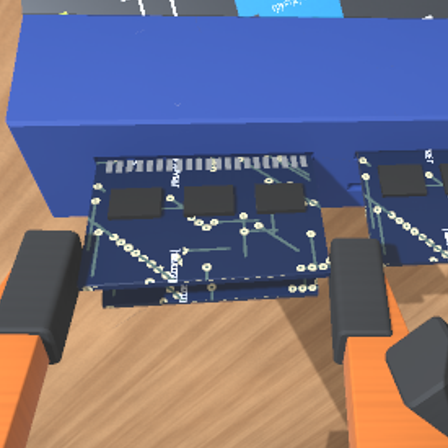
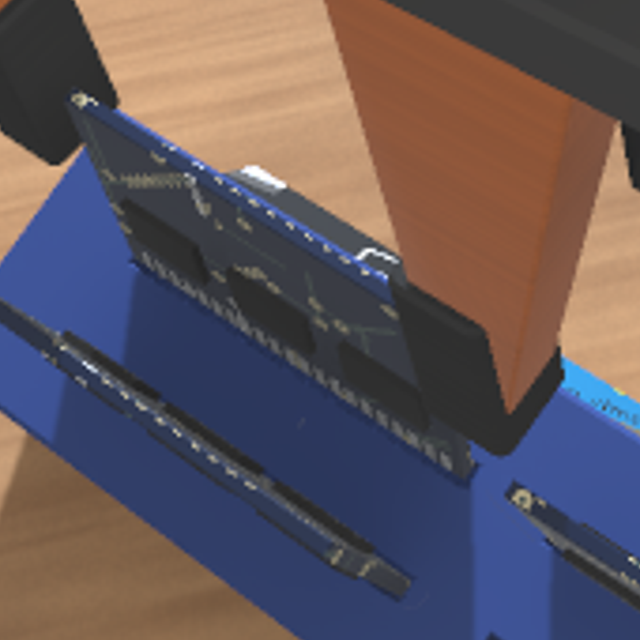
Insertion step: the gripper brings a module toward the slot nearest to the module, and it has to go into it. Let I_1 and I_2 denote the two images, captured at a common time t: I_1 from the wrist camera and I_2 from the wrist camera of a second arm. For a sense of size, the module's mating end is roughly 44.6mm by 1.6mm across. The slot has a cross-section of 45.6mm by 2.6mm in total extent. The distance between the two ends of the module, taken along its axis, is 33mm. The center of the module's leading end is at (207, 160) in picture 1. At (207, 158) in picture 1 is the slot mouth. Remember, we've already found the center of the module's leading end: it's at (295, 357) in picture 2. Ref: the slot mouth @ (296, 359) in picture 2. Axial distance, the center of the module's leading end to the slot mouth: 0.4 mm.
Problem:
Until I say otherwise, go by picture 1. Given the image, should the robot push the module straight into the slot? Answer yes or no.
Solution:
No. Tilt the module's rear end 13 deg further from the camera, pivoting on its leading end. Then slide it straight in.
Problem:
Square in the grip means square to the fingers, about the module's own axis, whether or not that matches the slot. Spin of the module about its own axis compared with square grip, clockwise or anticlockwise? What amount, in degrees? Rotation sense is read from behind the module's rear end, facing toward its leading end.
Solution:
anticlockwise, 1 deg
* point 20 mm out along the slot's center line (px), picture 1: (209, 240)
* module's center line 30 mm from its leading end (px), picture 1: (208, 267)
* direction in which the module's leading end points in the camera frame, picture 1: [-0.15, -0.73, 0.67]
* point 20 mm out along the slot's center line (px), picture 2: (239, 312)
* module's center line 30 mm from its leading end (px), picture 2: (251, 222)
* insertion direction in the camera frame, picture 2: [0.22, 0.47, 0.86]
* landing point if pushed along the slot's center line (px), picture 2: (296, 358)
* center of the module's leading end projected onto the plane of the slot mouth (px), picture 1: (207, 158)
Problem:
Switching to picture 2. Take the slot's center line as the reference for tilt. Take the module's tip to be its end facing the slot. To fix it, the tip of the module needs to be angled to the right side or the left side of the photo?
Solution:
It needs to be angled to the right side.
